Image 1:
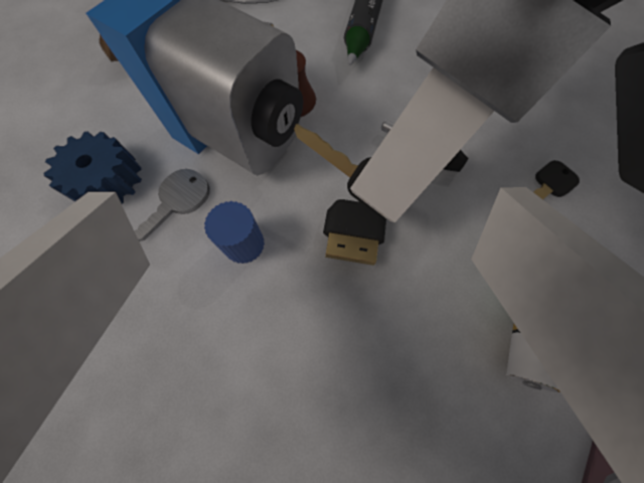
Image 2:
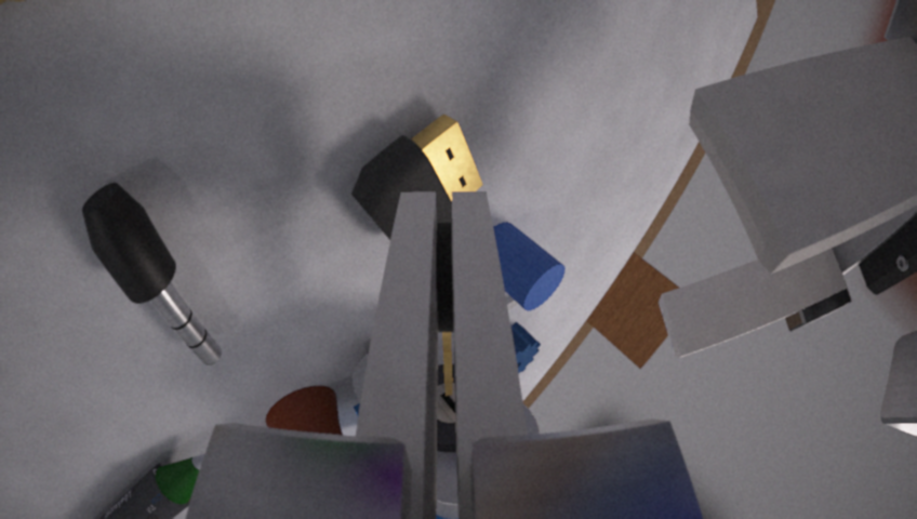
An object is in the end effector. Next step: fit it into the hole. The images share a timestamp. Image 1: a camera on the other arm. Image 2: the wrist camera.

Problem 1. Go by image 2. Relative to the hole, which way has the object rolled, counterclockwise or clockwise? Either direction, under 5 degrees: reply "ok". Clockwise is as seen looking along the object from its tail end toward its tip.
Clockwise
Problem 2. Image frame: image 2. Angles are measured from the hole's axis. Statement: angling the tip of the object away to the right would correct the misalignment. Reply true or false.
false
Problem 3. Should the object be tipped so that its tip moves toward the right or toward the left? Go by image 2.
Its tip should move toward the left.
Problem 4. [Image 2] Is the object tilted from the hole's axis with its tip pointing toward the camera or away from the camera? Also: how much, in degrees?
Toward, 8 degrees
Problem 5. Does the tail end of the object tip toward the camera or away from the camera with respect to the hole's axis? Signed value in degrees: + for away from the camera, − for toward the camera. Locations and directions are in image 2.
8
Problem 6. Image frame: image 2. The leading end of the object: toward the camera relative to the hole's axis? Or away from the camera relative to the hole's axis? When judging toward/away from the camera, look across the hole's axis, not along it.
Away
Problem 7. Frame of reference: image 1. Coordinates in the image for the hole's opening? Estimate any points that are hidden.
(285, 119)
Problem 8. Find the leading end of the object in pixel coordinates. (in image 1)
(296, 126)
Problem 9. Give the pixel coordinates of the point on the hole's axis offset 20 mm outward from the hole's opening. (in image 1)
(323, 140)
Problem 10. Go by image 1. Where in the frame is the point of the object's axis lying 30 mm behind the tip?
(350, 167)
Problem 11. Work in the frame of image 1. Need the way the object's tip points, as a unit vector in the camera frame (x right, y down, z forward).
[-0.78, -0.62, 0.07]
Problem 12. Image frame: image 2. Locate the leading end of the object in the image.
(448, 392)
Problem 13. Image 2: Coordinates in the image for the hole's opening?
(450, 402)
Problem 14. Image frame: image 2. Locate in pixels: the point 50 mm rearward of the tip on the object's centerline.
(444, 244)
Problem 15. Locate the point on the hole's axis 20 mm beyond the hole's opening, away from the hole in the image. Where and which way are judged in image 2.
(451, 370)
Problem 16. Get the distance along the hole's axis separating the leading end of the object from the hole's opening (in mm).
5.5 mm
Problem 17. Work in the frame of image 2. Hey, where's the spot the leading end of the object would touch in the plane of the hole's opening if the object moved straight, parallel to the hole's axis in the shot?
(448, 400)
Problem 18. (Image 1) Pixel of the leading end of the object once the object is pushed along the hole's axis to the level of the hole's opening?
(285, 120)
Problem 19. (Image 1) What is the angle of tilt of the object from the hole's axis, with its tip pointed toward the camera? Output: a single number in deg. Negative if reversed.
4
